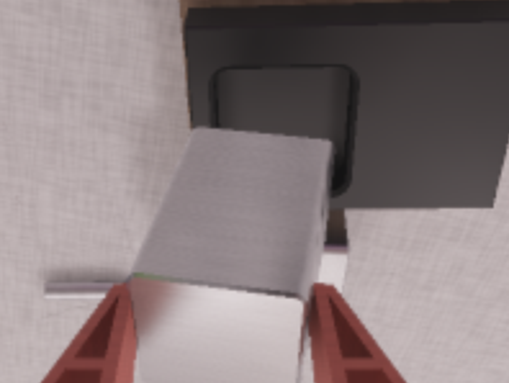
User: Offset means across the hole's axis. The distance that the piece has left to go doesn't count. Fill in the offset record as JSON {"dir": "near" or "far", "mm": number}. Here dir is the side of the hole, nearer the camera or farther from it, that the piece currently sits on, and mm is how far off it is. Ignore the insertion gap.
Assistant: {"dir": "near", "mm": 3}
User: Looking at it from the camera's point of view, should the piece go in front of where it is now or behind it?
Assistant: behind
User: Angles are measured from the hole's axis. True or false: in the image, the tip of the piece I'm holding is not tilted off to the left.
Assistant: True
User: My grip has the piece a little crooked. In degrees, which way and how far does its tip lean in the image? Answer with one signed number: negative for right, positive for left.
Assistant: -9°
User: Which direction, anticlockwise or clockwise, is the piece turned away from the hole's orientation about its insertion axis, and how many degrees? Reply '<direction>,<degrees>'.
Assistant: clockwise,2
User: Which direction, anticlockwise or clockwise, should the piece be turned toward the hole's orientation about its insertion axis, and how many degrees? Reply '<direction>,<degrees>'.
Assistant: anticlockwise,2
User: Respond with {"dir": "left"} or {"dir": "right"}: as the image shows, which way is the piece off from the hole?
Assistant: {"dir": "left"}
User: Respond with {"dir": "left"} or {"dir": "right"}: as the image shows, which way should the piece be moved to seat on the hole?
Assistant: {"dir": "right"}
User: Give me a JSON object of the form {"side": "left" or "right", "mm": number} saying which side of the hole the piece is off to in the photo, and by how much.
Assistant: {"side": "left", "mm": 6}
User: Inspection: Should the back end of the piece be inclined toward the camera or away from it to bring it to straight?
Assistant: The back end should be inclined 4° toward the camera.
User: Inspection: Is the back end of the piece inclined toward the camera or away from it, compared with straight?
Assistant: The back end is inclined 4° away from the camera.
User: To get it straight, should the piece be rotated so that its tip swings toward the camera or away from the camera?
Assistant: Away from the camera
